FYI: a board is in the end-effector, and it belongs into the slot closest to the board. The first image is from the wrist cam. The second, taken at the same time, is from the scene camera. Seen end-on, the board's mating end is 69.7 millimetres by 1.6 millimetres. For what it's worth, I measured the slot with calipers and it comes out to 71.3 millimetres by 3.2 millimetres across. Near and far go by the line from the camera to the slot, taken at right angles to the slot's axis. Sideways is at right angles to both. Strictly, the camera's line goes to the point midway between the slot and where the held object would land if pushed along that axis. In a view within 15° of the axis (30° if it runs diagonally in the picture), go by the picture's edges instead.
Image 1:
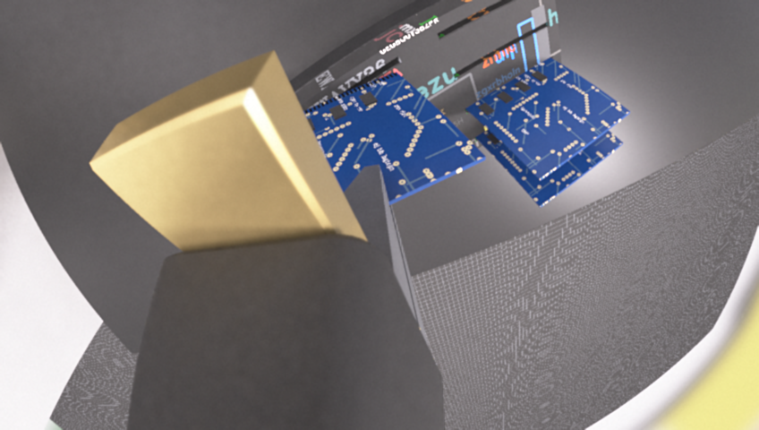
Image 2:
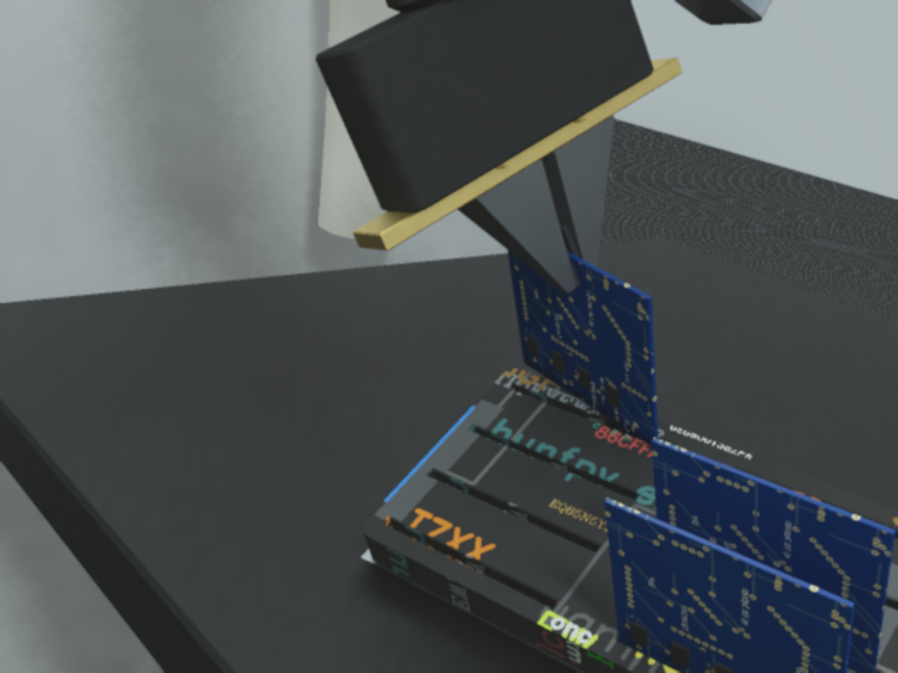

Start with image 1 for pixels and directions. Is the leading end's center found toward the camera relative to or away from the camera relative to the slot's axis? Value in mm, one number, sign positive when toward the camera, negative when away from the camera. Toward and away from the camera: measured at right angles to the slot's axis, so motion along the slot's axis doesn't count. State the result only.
3.3
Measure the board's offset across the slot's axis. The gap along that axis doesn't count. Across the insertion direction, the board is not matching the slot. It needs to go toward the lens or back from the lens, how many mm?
Back from the lens, 3.3 mm.
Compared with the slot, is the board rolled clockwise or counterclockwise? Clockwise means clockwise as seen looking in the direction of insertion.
Clockwise
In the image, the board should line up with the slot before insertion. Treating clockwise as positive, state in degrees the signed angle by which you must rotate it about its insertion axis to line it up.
-13°
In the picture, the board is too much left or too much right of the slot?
Too much left
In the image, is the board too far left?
Yes
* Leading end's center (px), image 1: [328, 101]
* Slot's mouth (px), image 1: [335, 101]
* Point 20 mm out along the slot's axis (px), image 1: [347, 122]
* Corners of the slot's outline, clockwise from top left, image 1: [273, 144], [397, 57], [400, 62], [278, 148]
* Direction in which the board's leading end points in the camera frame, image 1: [-0.37, -0.70, 0.61]
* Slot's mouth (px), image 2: [588, 414]
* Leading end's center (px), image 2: [587, 403]
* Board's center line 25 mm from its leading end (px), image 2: [582, 354]
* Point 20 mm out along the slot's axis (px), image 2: [584, 375]
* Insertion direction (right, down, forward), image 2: [0.15, 0.75, 0.64]
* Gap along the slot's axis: 1.8 mm
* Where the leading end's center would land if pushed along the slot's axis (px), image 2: [588, 406]
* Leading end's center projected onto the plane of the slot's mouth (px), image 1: [327, 99]
